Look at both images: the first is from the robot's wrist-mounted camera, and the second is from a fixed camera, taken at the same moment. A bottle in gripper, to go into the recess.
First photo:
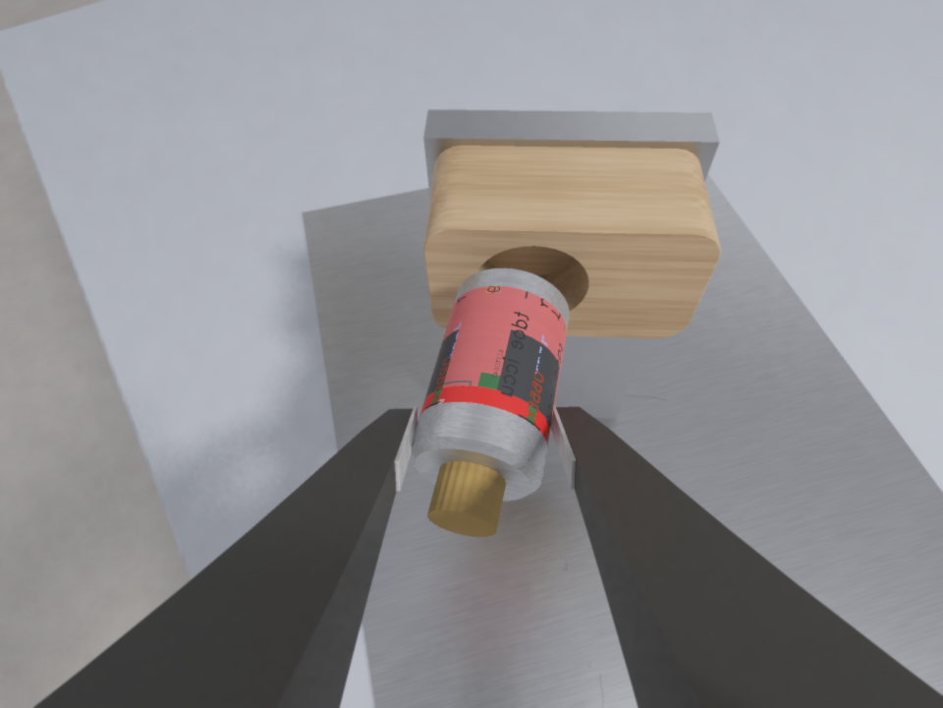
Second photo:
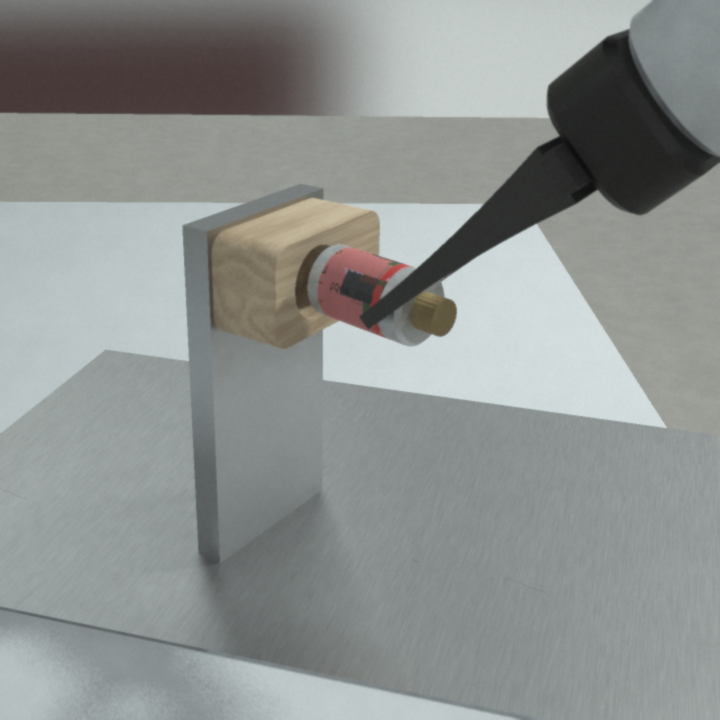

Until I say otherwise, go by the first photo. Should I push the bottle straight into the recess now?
Not yet. Tilt the bottle's rear end 9 deg right, pivoting on its leading end. Shift the bottle 5 mm right and 6 mm away from the camera. Then push it straight in.
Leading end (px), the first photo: [513, 302]
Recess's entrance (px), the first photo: [530, 286]
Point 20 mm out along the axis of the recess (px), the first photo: [530, 338]
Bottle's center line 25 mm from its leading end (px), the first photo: [496, 372]
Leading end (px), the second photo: [330, 278]
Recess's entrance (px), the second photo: [317, 281]
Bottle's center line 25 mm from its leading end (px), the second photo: [370, 292]
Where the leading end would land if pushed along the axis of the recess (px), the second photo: [310, 273]
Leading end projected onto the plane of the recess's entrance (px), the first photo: [513, 274]
